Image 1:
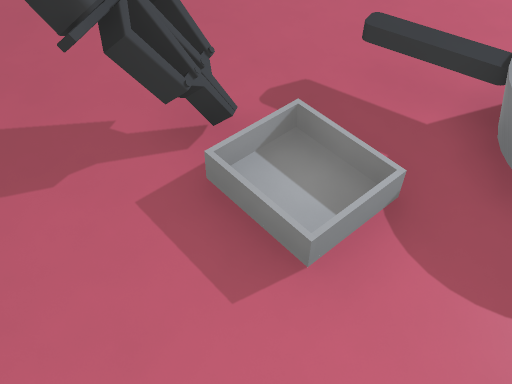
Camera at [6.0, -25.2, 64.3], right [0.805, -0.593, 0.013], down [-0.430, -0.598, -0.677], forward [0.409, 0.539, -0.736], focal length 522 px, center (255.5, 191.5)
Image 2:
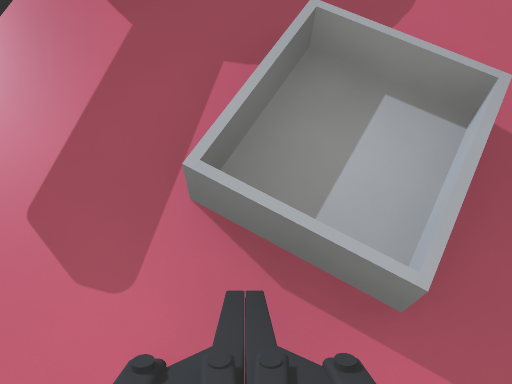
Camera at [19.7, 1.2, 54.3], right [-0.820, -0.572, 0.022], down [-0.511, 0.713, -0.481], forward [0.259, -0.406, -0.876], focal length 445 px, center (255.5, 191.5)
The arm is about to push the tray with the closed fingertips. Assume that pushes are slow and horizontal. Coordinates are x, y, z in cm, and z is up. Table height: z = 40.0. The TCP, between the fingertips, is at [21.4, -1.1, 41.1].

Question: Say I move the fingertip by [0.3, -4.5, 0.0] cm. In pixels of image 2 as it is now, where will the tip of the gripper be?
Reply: [315, 204]

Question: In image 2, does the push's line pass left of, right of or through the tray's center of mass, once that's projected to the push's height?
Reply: Through it

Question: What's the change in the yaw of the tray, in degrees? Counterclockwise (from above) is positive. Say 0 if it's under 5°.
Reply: 0

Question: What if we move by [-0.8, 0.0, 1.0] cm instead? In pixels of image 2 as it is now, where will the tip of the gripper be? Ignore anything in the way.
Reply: [268, 331]
